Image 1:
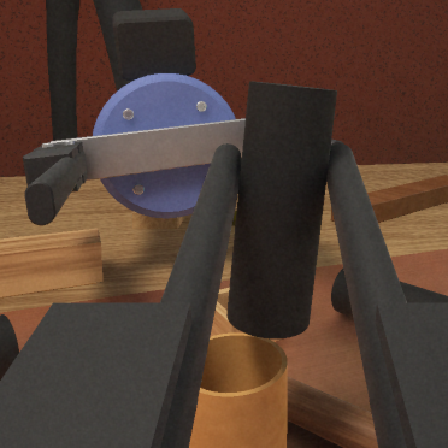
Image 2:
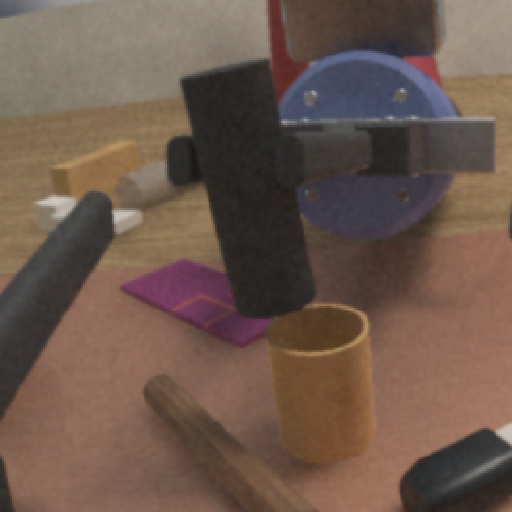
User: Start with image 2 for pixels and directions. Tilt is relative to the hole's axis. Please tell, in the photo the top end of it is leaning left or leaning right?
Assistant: left
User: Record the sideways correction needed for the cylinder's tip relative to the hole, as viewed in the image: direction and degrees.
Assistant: Left, 5°
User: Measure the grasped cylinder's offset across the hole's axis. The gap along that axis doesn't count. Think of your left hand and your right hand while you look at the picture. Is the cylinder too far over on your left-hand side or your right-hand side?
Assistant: It's too far over on the left-hand side.
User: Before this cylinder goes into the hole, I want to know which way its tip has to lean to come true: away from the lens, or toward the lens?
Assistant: Away from the lens
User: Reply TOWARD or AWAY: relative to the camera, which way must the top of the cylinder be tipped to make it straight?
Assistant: TOWARD
